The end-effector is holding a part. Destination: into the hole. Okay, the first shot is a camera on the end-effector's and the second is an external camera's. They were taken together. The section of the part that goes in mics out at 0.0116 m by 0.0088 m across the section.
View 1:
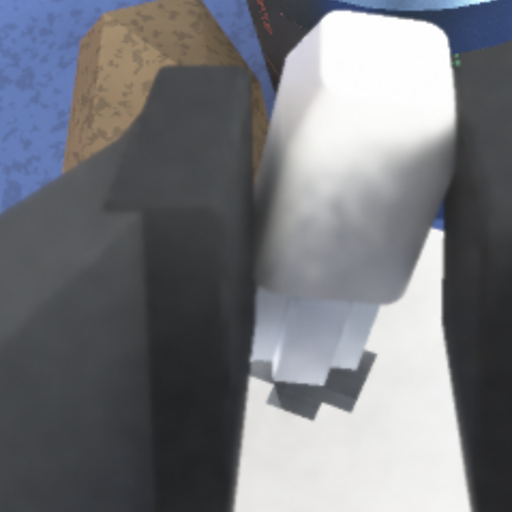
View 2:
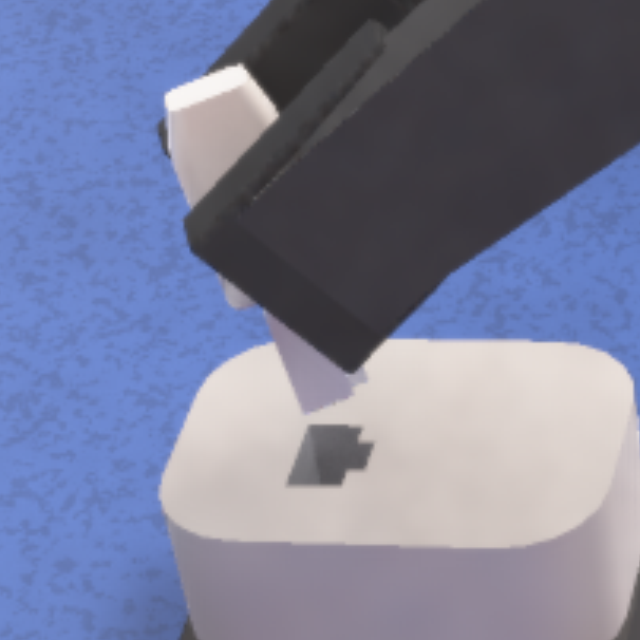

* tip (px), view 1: (297, 337)
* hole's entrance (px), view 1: (311, 364)
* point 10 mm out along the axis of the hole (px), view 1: (300, 321)
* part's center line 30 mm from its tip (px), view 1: (362, 134)
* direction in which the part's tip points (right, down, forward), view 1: [-0.20, 0.67, 0.71]
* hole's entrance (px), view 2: (324, 455)
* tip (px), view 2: (324, 391)
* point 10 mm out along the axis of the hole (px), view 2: (311, 389)
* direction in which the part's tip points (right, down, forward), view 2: [0.32, 0.82, 0.47]
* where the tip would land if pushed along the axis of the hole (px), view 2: (337, 454)
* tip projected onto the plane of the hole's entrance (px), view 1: (308, 377)
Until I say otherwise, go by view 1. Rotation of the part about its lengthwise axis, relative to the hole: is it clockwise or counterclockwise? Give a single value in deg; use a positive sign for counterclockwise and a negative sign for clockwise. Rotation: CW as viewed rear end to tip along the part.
24
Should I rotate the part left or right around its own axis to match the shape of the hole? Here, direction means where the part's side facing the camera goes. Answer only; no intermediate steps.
left
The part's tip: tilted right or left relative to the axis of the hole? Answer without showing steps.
left
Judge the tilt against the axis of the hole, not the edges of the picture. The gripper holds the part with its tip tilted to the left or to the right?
The tip is tilted to the left.
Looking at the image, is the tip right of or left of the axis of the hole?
left
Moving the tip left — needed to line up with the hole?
no
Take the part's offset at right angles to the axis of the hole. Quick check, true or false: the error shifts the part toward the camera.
True
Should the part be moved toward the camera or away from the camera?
away from the camera
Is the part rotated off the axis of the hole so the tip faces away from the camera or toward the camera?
toward
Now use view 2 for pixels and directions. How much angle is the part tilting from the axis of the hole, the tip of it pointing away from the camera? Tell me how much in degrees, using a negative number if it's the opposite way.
-17
